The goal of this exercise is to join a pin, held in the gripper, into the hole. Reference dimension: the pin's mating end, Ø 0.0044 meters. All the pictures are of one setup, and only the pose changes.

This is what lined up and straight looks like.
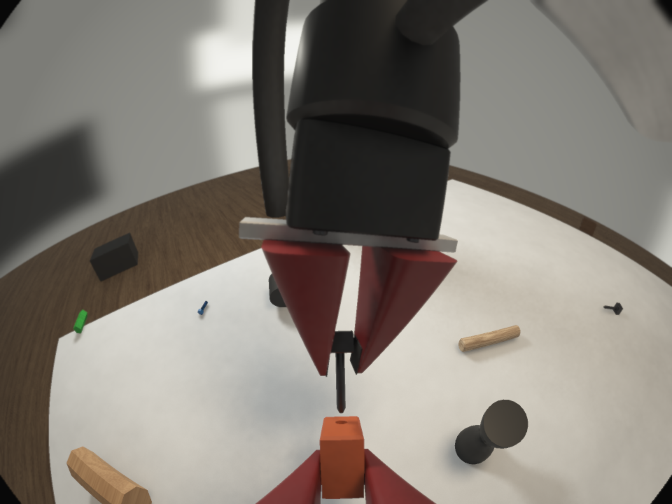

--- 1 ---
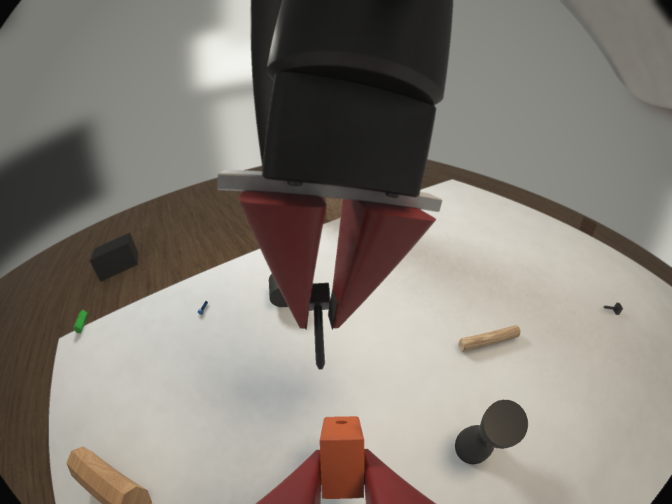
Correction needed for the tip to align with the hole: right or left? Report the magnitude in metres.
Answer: 0.0092 m right
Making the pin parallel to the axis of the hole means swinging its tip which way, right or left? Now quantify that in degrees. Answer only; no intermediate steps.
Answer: 2° left
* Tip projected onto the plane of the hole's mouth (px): (322, 425)

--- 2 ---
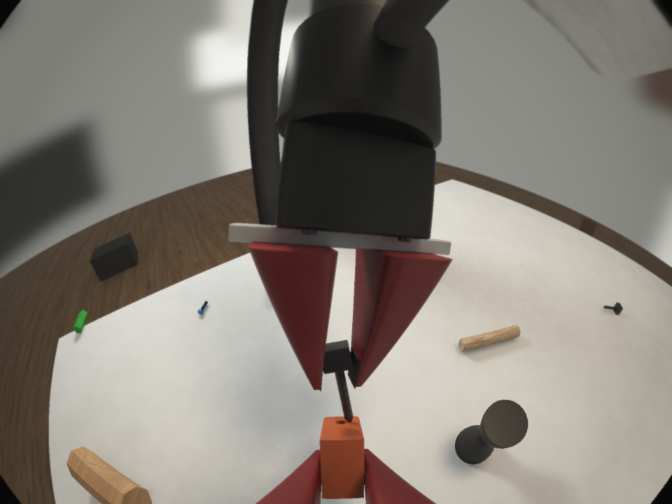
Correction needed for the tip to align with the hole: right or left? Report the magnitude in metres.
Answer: 0.0040 m left
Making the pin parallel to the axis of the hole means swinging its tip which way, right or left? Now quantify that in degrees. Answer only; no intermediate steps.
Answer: 9° left
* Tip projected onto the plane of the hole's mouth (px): (349, 422)

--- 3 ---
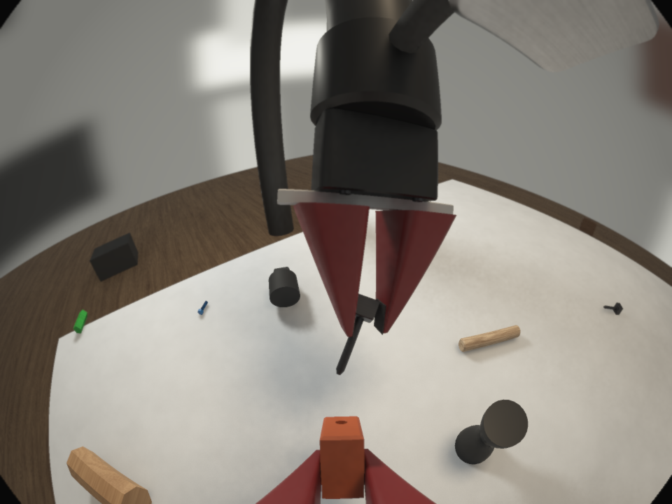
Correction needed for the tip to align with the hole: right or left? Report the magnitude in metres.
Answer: 0.0011 m right
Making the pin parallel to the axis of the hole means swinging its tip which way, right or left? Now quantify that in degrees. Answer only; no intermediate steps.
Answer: 22° right
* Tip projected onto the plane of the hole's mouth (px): (339, 419)

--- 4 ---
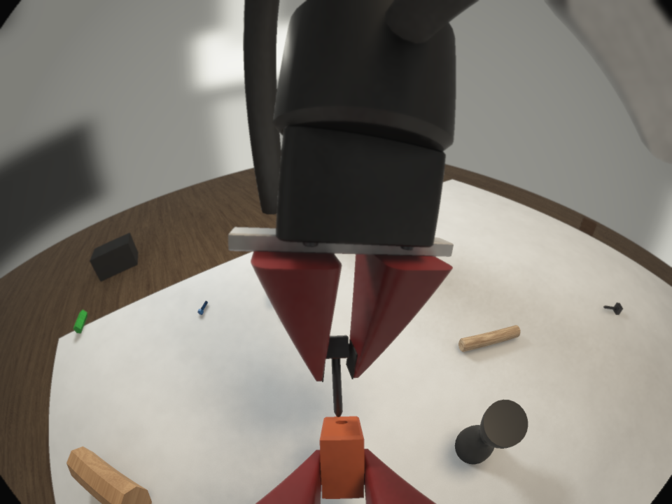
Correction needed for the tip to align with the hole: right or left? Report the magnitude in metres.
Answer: 0.0014 m right
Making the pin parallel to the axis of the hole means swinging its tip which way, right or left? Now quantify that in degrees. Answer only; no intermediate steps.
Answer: 1° left
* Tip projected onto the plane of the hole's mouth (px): (338, 421)

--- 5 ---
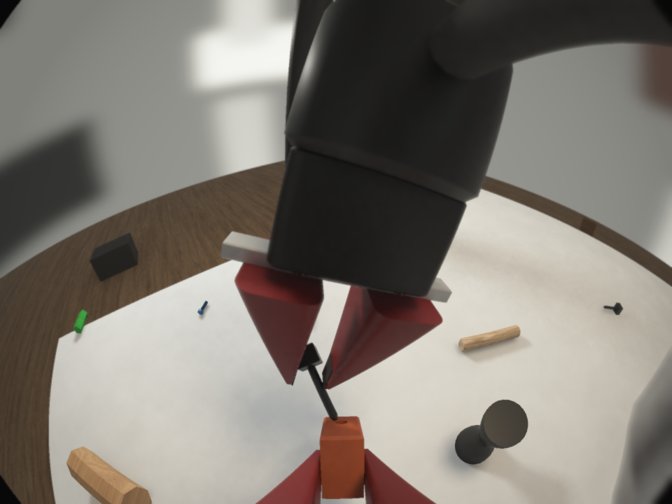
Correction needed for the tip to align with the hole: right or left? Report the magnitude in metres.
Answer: 0.0027 m right
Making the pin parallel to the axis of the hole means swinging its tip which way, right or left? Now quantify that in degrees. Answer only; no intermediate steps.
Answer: 23° left
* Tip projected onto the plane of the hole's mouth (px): (335, 421)

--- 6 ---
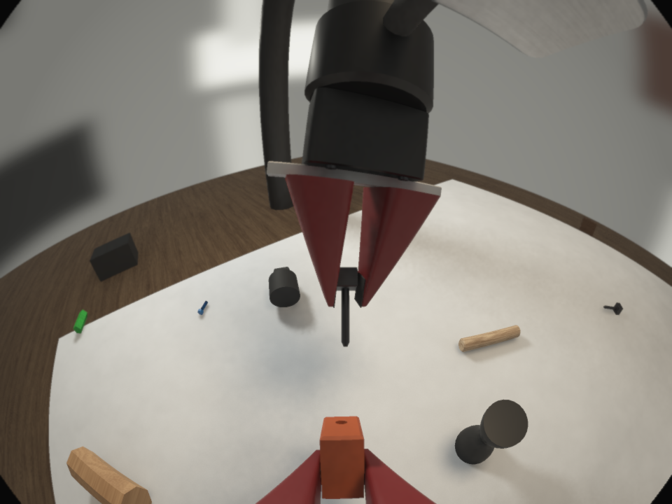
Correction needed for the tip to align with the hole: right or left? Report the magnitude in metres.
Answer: 0.0028 m left
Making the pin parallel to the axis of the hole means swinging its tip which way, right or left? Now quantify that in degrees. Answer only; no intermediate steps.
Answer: 1° right
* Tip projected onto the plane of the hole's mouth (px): (347, 416)
